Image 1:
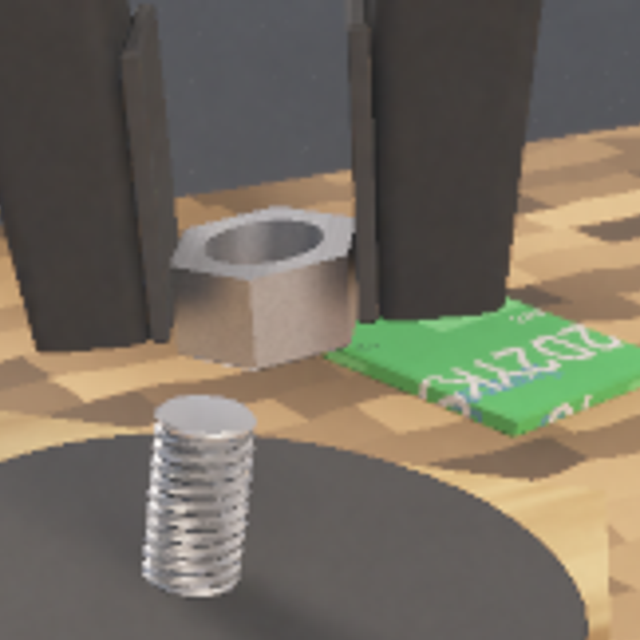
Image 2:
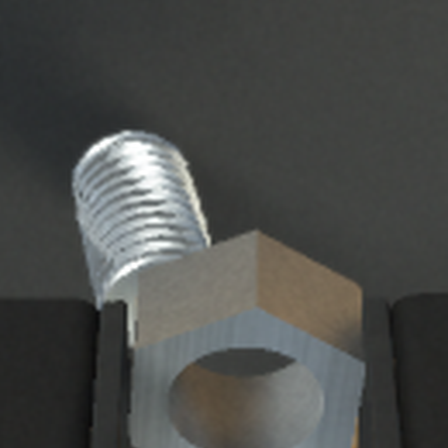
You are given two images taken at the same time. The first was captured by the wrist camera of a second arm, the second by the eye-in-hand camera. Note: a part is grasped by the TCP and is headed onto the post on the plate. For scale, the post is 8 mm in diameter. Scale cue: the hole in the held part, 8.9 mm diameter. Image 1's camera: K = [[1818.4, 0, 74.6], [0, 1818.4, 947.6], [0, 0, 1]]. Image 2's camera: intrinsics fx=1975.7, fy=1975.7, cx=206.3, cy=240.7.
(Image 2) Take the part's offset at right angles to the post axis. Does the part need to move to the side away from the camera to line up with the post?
Yes
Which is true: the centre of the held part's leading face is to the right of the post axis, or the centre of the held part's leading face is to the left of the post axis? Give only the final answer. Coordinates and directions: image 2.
right
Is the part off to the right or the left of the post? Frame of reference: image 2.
It's off to the right.
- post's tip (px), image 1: (206, 414)
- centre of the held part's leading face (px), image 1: (269, 332)
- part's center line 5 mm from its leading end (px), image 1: (265, 266)
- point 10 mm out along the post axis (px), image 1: (219, 282)
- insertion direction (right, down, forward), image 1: [-0.05, 0.78, 0.63]
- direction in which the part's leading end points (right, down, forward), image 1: [0.14, 0.76, 0.63]
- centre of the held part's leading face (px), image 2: (244, 322)
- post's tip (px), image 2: (161, 305)
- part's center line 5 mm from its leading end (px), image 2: (244, 382)
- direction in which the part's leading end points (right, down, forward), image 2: [0.01, -0.65, 0.76]
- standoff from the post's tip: 5.7 mm
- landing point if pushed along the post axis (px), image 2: (226, 263)
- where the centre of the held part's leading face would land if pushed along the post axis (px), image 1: (261, 405)
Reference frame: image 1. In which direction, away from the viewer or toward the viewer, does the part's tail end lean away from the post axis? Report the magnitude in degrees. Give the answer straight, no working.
toward, 1.9°
